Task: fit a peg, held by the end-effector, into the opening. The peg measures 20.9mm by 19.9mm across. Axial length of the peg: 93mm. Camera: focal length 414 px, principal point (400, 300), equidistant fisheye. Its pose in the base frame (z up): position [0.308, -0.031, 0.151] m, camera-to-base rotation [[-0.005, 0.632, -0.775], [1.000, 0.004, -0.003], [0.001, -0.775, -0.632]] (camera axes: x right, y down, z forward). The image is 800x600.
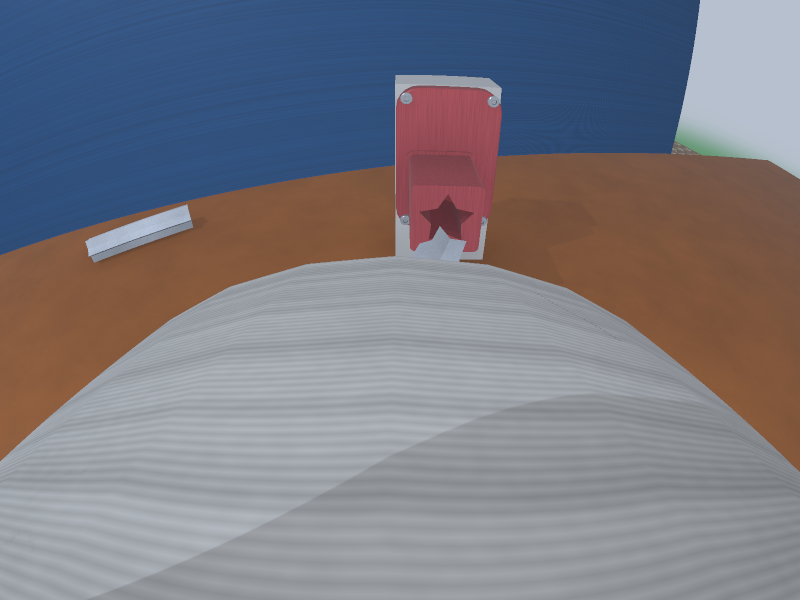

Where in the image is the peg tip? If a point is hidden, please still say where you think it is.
(443, 249)
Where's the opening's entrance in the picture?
(446, 220)
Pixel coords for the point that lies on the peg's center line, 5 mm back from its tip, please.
(441, 254)
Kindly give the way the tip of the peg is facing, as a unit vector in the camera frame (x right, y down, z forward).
[0.30, -0.54, 0.79]
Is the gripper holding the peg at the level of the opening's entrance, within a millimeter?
no
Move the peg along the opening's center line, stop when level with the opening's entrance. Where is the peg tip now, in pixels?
(439, 224)
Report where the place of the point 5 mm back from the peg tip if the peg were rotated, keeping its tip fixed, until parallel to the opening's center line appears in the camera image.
(444, 255)
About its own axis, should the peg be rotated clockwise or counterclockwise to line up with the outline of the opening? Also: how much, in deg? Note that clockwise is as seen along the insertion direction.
clockwise, 13°
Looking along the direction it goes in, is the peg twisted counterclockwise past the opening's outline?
Yes.
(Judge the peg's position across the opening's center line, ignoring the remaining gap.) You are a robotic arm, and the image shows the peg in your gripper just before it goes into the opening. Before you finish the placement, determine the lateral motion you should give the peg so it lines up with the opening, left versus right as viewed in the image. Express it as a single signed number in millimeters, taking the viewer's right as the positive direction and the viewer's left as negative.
+3.4 mm
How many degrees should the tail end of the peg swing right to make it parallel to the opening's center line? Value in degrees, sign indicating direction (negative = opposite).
16
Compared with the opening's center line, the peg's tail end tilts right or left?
left
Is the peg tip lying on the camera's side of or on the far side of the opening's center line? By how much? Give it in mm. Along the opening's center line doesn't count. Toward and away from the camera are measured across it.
far side, 1.6 mm
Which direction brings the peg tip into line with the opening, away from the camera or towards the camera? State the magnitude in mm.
towards, 1.6 mm
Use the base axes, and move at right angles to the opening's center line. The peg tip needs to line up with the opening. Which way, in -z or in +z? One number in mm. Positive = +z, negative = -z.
2.2
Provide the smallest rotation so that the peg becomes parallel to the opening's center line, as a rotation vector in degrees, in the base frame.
[0, 5, 17]
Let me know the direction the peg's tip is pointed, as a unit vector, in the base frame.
[-0.95, 0.29, -0.08]
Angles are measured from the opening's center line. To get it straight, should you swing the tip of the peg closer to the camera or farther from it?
closer
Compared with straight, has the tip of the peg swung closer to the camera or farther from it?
farther
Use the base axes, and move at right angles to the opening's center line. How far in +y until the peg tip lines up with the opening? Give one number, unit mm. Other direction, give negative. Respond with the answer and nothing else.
3.0
